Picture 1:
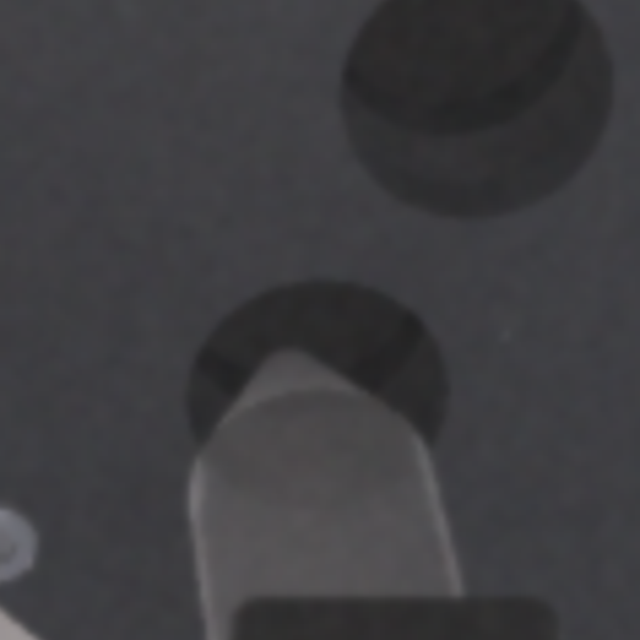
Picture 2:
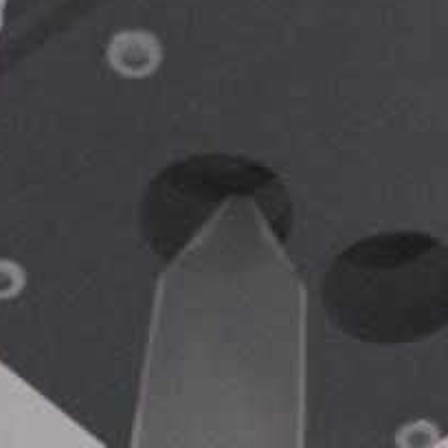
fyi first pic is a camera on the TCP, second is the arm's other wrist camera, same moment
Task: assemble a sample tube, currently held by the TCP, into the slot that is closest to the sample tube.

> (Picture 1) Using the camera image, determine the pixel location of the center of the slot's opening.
(318, 397)

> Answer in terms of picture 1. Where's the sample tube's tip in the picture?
(288, 373)

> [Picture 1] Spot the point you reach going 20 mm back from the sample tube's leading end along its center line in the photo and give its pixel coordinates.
(319, 533)

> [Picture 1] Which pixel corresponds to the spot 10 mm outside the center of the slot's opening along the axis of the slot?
(329, 466)

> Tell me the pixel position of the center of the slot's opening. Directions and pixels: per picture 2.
(216, 215)

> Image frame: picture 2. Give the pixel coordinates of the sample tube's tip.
(239, 208)

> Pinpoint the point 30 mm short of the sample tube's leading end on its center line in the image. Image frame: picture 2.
(221, 407)

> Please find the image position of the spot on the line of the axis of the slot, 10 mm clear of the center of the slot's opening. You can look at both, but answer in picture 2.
(215, 271)

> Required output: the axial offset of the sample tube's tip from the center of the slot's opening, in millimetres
1.2 mm

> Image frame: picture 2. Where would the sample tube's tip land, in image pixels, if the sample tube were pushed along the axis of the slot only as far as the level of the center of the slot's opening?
(239, 202)

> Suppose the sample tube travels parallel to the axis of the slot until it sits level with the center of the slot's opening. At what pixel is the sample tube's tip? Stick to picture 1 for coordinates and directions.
(287, 366)

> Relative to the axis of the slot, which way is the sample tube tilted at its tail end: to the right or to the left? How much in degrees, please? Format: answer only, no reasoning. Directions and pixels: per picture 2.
left, 4°

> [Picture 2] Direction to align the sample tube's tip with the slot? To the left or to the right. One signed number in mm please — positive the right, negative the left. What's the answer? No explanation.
-2.9

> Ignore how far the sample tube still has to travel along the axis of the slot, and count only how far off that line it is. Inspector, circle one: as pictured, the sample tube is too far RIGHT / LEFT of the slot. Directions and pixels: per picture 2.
Right

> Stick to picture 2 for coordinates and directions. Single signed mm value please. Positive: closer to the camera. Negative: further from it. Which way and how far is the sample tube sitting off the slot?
2.1

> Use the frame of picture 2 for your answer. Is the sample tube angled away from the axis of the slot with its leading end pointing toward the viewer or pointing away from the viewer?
toward

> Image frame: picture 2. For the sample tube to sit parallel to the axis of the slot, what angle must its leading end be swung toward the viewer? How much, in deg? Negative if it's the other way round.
-2

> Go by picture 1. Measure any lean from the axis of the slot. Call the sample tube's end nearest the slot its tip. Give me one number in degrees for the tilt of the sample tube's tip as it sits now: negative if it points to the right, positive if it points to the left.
+2°

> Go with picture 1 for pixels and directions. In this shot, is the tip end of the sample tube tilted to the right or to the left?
It's tilted to the left.
